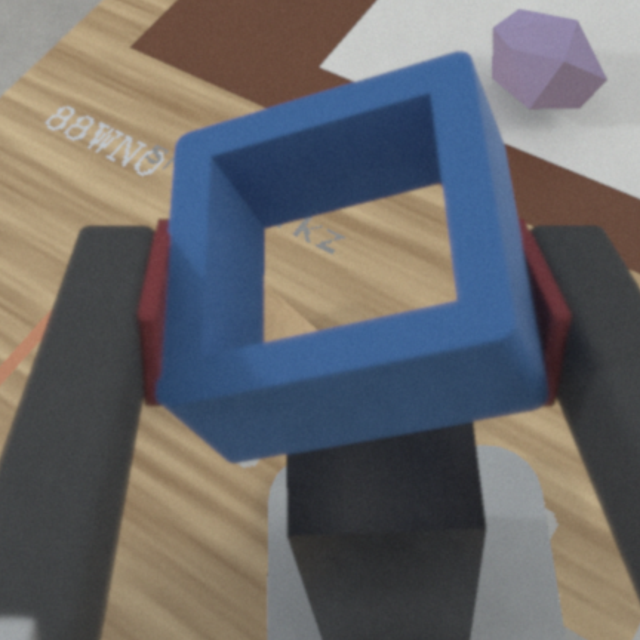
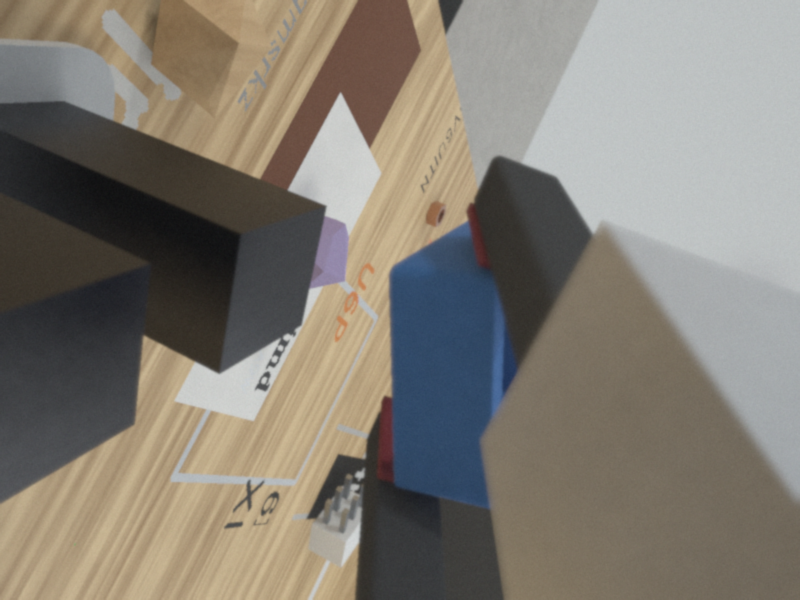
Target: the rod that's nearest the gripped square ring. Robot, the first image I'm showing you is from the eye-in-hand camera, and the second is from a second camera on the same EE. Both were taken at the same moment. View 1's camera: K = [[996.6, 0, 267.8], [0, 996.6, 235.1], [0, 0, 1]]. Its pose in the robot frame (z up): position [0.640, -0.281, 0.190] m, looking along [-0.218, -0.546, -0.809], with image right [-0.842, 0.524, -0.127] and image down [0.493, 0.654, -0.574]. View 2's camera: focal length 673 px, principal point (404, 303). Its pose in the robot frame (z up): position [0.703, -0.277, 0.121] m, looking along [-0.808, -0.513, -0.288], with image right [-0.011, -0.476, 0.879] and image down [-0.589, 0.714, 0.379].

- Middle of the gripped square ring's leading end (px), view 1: (368, 294)
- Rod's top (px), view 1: (379, 439)
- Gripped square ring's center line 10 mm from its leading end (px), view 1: (336, 245)
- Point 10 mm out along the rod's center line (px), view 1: (376, 405)
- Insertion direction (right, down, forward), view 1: [0.13, 0.57, 0.81]
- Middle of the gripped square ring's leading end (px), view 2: (434, 342)
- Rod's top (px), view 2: (275, 286)
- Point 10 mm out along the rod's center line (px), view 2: (325, 308)
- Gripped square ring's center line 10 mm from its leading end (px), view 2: (494, 351)
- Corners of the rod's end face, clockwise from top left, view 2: (241, 233), (327, 205), (301, 325), (219, 374)
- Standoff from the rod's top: 28 mm
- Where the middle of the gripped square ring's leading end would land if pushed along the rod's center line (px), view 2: (291, 279)
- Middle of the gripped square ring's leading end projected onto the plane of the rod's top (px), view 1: (378, 405)
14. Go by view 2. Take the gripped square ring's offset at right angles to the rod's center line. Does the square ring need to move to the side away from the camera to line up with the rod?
No
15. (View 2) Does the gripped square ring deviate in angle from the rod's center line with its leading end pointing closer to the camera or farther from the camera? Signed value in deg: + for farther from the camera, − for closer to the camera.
7
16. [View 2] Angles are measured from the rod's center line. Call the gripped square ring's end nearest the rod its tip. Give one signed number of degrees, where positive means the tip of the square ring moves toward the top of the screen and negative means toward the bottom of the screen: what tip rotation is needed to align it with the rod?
15
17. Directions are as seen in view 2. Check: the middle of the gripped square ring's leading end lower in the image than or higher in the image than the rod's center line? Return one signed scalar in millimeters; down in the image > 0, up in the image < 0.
-2
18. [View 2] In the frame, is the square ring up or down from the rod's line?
It's up from the line in the frame.
